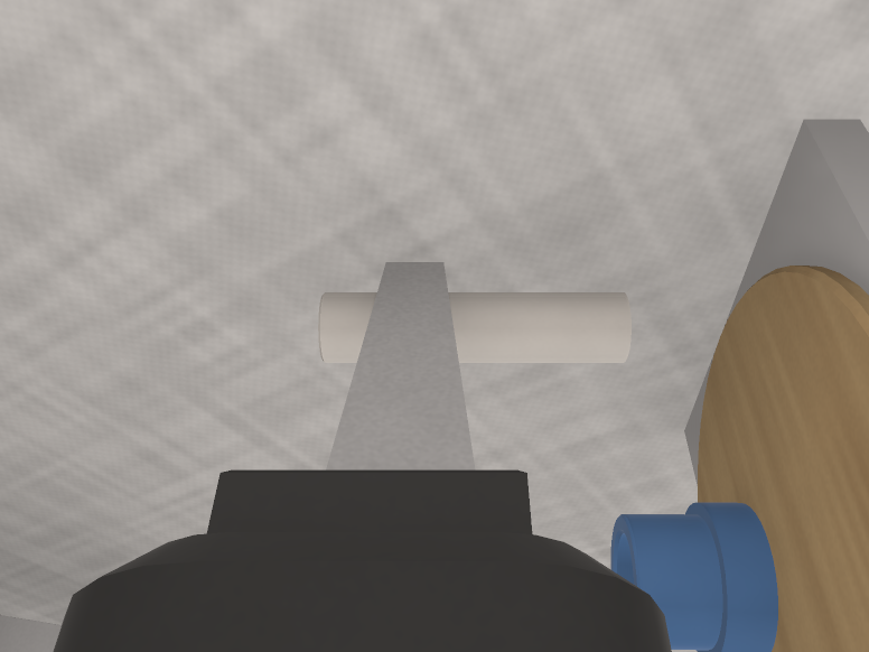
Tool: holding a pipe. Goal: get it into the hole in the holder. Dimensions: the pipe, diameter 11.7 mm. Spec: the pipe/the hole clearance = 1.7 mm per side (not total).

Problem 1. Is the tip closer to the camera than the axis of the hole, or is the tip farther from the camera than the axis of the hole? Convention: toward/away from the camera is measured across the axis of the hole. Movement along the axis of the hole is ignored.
Closer

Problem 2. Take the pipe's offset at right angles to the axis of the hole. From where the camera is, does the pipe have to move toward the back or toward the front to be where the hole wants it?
back

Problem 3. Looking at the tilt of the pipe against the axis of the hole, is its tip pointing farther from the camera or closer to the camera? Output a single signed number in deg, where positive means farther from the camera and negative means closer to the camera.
1

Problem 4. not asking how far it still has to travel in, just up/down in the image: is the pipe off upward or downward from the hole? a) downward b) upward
b

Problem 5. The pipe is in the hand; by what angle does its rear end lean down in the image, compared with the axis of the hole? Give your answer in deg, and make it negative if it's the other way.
0

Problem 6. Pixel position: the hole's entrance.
(622, 579)

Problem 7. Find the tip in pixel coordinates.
(622, 327)

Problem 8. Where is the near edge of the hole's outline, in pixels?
(633, 587)

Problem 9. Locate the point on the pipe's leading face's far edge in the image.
(615, 332)

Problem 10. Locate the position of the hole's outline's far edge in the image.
(613, 572)

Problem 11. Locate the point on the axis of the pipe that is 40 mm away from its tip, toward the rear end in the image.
(381, 327)

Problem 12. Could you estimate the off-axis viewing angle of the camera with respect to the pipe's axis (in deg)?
77 degrees

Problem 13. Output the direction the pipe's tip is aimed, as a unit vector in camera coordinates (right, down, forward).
[1.00, 0.00, 0.00]

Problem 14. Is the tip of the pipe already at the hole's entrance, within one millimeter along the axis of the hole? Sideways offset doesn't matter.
Yes

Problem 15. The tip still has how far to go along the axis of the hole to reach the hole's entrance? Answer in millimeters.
0.3 mm

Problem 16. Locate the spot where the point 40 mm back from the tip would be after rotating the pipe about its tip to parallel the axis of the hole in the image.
(381, 326)

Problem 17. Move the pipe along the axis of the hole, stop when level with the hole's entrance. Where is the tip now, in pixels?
(624, 327)

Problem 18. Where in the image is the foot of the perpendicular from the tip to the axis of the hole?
(621, 579)
